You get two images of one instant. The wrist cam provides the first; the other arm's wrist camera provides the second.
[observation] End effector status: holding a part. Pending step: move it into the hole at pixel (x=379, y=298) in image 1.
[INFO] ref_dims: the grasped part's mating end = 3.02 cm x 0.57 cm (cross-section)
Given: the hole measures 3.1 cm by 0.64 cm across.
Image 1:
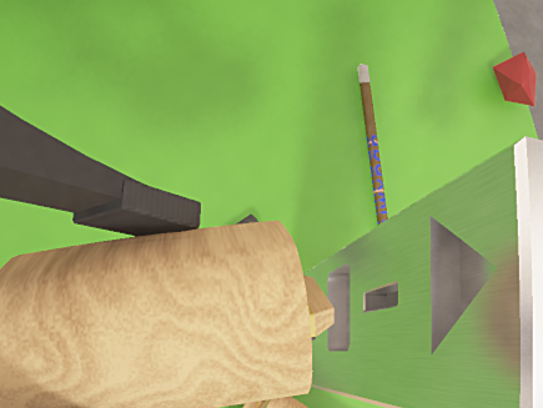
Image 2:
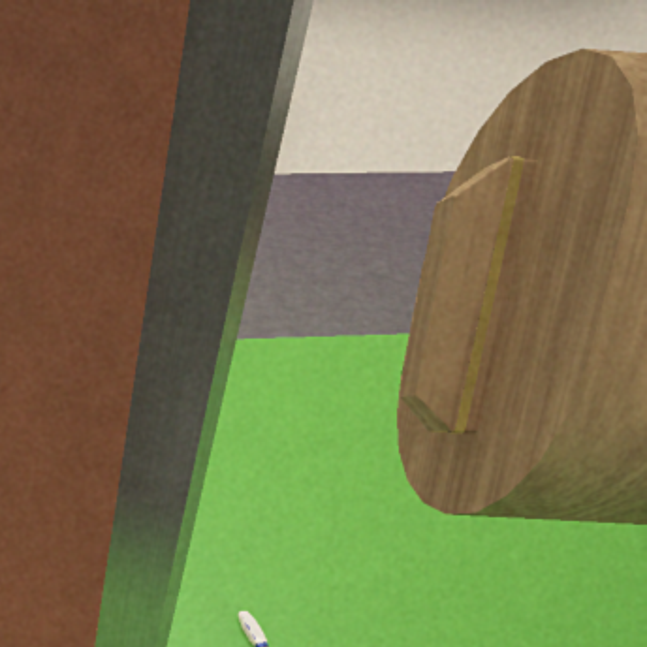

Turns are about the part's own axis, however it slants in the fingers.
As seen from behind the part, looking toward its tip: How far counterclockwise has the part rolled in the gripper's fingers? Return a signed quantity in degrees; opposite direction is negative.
-26
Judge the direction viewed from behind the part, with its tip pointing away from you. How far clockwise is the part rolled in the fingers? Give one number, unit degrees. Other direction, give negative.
26
